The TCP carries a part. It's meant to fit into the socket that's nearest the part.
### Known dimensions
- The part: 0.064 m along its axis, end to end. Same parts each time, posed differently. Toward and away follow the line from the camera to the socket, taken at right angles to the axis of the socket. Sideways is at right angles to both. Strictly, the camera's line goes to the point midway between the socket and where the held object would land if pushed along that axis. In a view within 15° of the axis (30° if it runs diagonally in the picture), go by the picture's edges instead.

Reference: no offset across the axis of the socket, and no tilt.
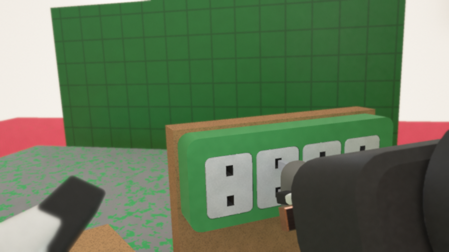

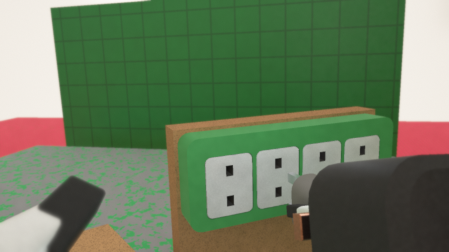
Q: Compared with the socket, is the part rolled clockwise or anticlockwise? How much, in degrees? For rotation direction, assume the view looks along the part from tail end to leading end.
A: 2 degrees anticlockwise
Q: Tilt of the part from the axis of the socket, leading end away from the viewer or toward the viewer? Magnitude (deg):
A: 0 degrees
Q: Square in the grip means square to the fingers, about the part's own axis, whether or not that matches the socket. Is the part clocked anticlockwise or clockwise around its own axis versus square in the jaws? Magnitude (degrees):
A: 7 degrees anticlockwise
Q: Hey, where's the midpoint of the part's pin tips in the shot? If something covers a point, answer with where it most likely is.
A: (290, 191)
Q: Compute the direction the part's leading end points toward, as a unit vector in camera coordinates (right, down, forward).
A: [-0.37, -0.17, 0.91]

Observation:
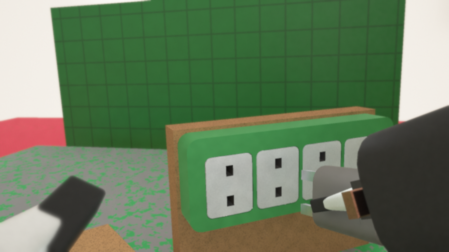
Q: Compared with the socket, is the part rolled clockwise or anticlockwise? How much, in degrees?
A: 8 degrees clockwise
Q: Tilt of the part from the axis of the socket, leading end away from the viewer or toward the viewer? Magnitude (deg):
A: 4 degrees toward
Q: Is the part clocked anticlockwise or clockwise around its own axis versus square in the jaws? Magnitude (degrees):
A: 8 degrees clockwise
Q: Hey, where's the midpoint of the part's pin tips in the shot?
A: (302, 191)
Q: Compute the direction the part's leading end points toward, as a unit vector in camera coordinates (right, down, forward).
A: [-0.52, 0.00, 0.85]

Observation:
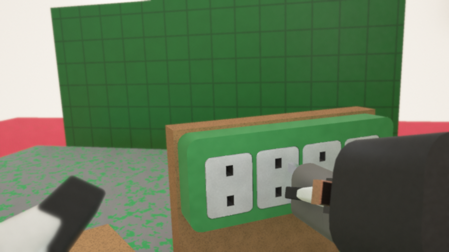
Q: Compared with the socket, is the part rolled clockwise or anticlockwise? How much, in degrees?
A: 1 degree clockwise
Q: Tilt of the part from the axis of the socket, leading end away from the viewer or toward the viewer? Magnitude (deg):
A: 0 degrees
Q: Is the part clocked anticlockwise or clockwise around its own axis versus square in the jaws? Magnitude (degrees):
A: 17 degrees anticlockwise
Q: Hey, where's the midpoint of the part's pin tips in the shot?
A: (289, 181)
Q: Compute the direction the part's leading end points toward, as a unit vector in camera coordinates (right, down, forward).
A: [-0.37, -0.17, 0.91]

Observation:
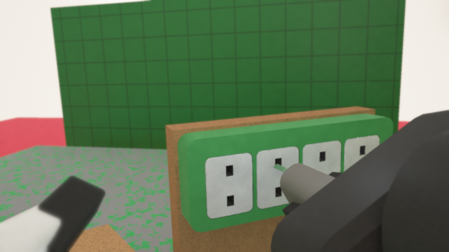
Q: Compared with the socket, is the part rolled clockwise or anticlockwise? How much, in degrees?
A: 30 degrees anticlockwise
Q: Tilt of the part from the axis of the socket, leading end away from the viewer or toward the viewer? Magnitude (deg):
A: 2 degrees toward
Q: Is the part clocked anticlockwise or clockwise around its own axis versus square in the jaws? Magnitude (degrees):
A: 2 degrees anticlockwise
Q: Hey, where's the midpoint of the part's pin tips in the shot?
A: (283, 180)
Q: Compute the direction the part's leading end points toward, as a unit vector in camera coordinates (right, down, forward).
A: [-0.40, -0.17, 0.90]

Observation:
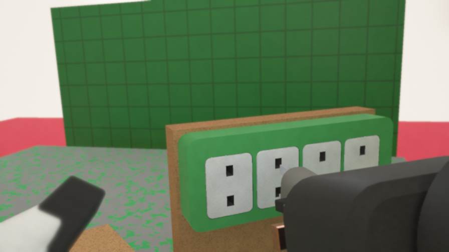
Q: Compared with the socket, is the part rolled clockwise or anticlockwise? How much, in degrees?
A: 0 degrees
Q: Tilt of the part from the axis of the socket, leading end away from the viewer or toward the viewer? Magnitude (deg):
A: 1 degree away
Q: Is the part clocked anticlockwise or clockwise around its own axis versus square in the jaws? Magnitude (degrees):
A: 0 degrees
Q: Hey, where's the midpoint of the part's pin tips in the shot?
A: (281, 183)
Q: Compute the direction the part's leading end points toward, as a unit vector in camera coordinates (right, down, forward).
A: [-0.33, -0.22, 0.92]

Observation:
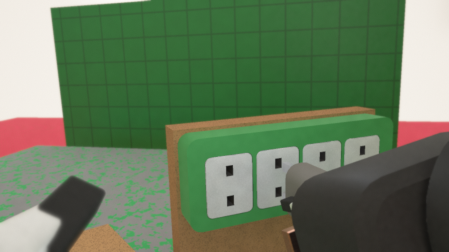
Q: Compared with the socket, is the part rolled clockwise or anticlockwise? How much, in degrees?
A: 0 degrees
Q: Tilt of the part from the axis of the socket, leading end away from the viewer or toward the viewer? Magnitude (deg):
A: 0 degrees
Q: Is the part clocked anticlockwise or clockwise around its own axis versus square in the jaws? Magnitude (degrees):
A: 8 degrees clockwise
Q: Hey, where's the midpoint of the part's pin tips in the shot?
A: (284, 180)
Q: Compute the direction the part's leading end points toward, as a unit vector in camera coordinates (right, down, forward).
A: [-0.37, -0.16, 0.91]

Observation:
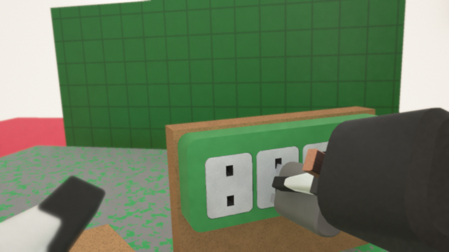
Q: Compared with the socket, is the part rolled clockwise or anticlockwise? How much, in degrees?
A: 16 degrees clockwise
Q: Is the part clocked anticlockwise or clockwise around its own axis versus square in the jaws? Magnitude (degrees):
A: 14 degrees anticlockwise
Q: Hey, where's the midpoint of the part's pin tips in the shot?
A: (275, 182)
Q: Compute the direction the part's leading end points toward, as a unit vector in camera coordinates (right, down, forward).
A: [-0.39, -0.07, 0.92]
